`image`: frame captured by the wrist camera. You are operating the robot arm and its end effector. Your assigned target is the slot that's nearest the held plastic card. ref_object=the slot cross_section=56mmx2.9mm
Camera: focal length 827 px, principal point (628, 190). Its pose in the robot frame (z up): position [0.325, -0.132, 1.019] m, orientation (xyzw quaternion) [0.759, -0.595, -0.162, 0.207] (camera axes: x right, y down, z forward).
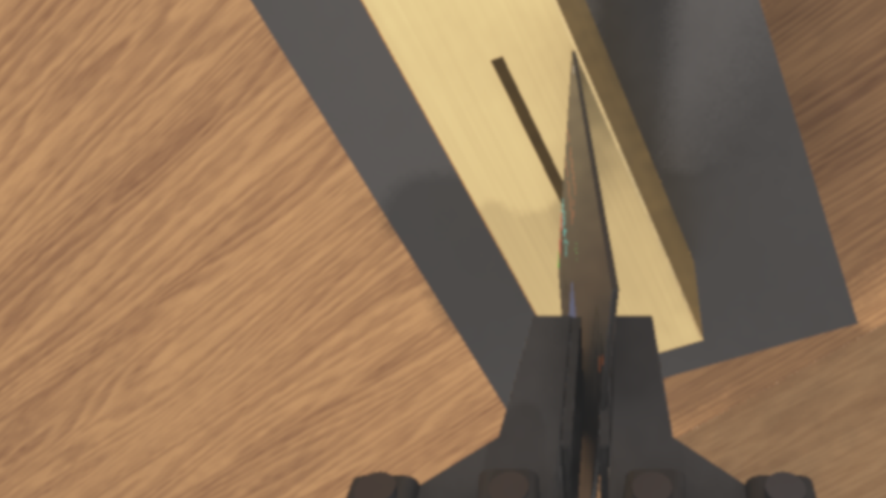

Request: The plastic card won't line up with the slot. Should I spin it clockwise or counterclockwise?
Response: Spin it 26° counterclockwise.
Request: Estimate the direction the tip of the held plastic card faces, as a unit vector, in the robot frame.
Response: [-0.05, 0.11, -0.99]
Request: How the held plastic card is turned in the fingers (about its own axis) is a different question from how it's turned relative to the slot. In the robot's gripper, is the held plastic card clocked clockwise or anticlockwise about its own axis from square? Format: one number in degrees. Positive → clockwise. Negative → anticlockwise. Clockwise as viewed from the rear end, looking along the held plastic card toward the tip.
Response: 5
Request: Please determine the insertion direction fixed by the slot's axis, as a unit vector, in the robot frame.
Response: [0.00, 0.00, -1.00]
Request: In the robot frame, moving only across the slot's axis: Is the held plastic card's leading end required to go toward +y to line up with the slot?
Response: Yes
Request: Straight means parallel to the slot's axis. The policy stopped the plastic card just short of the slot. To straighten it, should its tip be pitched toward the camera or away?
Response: Its tip should be pitched toward the camera.
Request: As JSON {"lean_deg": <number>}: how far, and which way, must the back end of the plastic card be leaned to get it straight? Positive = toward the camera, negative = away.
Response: {"lean_deg": -3}
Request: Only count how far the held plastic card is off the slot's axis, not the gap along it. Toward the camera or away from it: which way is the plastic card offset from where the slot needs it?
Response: Toward
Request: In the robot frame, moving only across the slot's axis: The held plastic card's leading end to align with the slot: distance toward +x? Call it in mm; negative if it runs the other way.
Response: -2.2
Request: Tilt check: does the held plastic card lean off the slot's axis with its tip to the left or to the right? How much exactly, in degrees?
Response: 6° left
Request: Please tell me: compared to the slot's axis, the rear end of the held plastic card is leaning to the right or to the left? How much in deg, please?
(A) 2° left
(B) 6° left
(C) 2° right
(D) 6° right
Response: D
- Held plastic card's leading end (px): (566, 165)
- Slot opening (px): (549, 166)
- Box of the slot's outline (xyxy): [490, 55, 600, 262]
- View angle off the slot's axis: 29°
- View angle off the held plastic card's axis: 27°
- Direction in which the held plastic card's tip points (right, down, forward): [-0.12, -0.48, 0.87]
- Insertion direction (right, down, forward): [0.00, -0.51, 0.86]
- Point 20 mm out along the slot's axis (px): (541, 212)
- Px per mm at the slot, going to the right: 4.4
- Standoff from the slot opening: 2.0 mm
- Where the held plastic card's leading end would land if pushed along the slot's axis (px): (566, 161)
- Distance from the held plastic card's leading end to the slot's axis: 4.2 mm
